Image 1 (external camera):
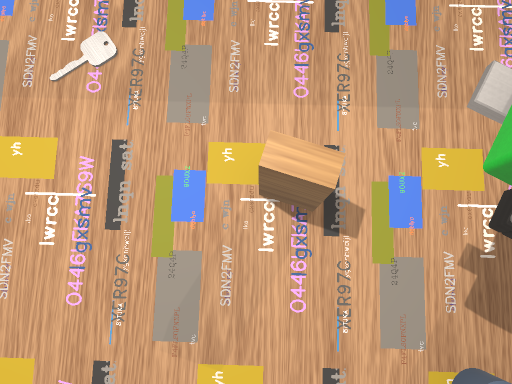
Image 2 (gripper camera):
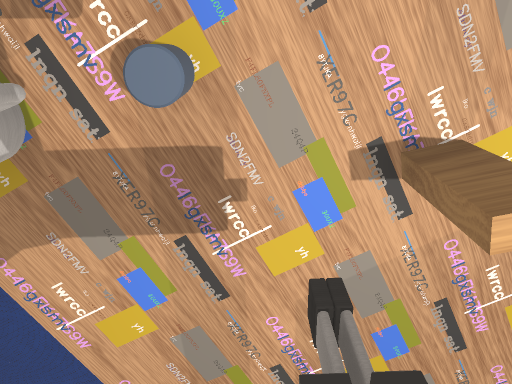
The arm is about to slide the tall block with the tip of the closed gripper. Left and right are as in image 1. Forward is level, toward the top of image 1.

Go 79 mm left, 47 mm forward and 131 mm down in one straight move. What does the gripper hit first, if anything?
The tall block
